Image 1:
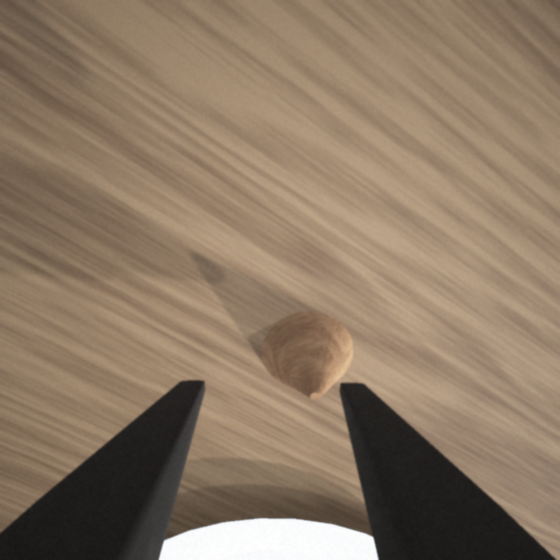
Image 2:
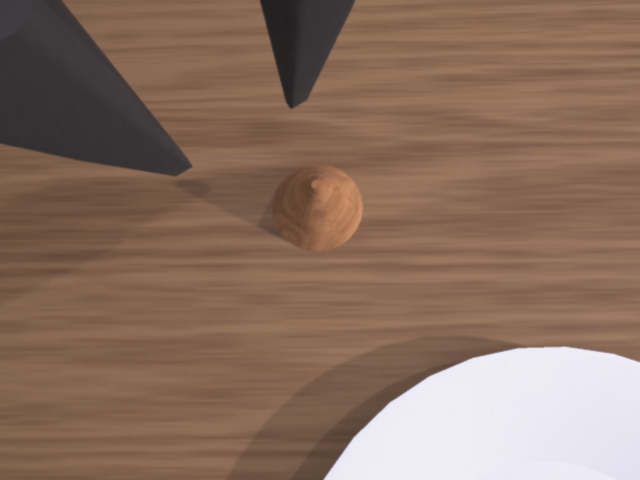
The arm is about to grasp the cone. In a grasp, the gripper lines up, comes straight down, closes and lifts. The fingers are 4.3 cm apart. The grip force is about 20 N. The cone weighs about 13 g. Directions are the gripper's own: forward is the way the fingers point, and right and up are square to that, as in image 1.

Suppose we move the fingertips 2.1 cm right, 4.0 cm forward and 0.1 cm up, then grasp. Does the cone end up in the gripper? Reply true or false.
false

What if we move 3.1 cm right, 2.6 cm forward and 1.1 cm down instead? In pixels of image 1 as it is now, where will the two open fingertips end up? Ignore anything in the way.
[295, 369] and [400, 371]

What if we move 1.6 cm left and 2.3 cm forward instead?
[176, 346] and [287, 348]

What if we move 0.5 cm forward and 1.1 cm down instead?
[209, 403] and [334, 404]
